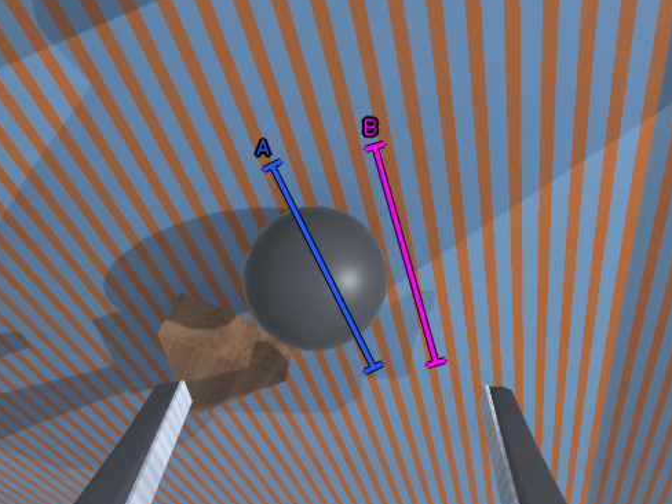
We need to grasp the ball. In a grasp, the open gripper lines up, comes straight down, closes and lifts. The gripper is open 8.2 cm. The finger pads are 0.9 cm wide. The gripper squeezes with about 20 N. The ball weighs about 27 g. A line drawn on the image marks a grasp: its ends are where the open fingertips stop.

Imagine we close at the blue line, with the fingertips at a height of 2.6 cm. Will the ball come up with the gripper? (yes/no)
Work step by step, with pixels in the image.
Open fingertips: [271, 165] and [373, 367]
Way in: clear.
The fingers overlap it by 1.8 cm from their tips.
Width at the pads: 4.2 cm
Once gripped, the pads press on it about 10° from head-on.
Weight: about 27 g
Center of mass: [316, 277], 0.5 cm horizontally from the middle of where it's gripped
The pads can hold that.
Answer: yes
